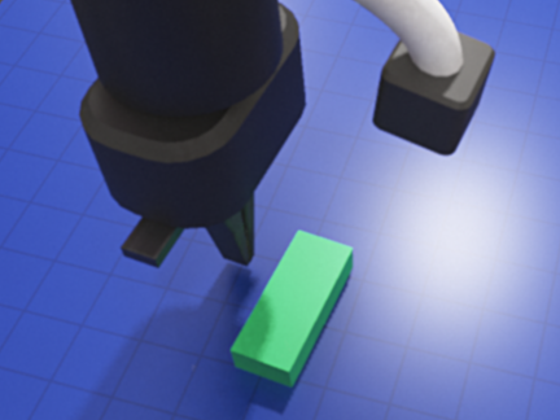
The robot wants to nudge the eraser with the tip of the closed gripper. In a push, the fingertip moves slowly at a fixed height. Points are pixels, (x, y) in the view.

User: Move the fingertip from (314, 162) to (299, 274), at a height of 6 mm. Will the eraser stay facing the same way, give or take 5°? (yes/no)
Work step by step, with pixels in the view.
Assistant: In the view, it goes mostly down.
The center of mass is at (295, 305).
The push's line passes through the center of mass.
Pushing down, through the center of mass, slides it with almost no turn.
Answer: yes
